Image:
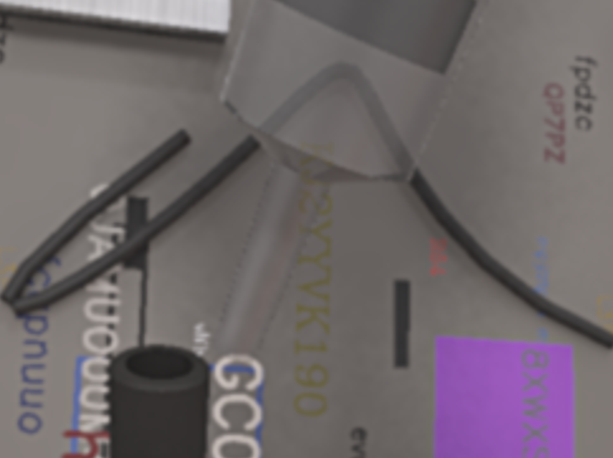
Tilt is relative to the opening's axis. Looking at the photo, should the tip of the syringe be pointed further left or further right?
It should be pointed further right.

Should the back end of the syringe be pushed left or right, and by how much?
Left, 16°

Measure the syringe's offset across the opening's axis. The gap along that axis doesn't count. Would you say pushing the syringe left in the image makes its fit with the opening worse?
No

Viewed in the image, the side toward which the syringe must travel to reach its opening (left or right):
Left

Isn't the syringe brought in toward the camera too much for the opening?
No

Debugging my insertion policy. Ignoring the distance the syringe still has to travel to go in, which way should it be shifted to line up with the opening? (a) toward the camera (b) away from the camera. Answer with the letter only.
a
